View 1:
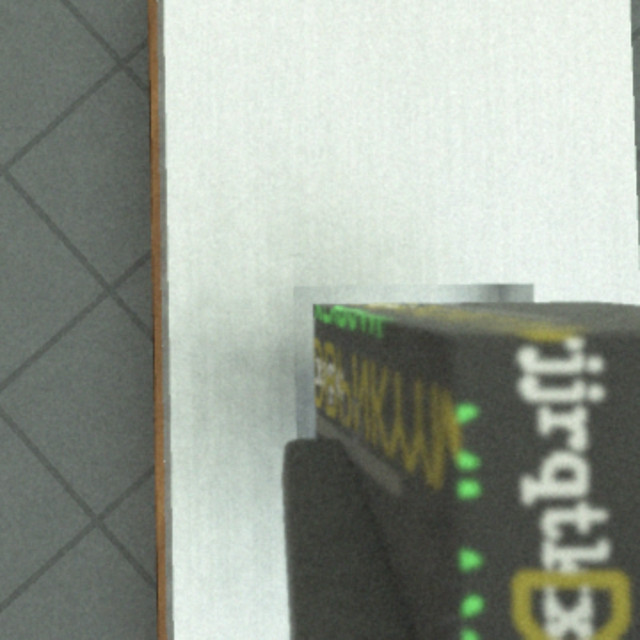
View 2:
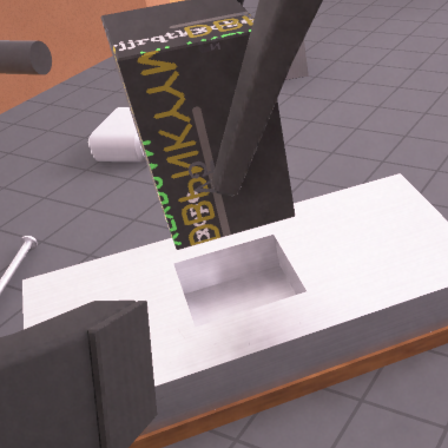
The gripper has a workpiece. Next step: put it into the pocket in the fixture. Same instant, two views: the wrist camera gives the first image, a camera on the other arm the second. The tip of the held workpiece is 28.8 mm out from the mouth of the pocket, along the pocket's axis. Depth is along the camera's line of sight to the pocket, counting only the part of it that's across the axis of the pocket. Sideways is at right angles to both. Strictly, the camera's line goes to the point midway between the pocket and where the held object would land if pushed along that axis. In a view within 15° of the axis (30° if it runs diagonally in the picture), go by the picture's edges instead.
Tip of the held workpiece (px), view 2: (222, 204)
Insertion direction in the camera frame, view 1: [0.01, 0.05, 1.00]
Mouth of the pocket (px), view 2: (237, 276)
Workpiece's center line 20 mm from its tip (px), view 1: (525, 480)
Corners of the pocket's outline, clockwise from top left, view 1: (293, 286), (533, 283), (541, 526), (298, 528)
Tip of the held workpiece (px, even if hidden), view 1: (456, 443)
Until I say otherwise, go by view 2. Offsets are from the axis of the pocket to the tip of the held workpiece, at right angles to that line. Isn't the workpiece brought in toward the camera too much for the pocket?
Yes
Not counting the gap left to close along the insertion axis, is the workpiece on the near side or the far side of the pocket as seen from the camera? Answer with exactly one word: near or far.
near
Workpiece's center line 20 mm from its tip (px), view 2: (207, 138)
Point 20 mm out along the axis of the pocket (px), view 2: (224, 223)
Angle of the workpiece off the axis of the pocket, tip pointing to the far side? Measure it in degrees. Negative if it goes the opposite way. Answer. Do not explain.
+1
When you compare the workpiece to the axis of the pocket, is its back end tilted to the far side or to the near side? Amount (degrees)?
Near side, 1°
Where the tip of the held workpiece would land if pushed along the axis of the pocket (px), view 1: (386, 408)
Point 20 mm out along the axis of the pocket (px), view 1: (466, 427)
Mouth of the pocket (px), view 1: (416, 405)
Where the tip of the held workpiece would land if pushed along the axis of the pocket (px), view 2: (242, 284)
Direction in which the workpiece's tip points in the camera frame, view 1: [0.03, 0.04, 1.00]
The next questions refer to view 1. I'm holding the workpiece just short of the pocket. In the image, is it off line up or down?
down
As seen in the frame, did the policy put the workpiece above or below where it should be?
Below
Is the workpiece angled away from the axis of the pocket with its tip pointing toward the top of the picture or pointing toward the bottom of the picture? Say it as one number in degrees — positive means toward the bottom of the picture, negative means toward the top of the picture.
-1
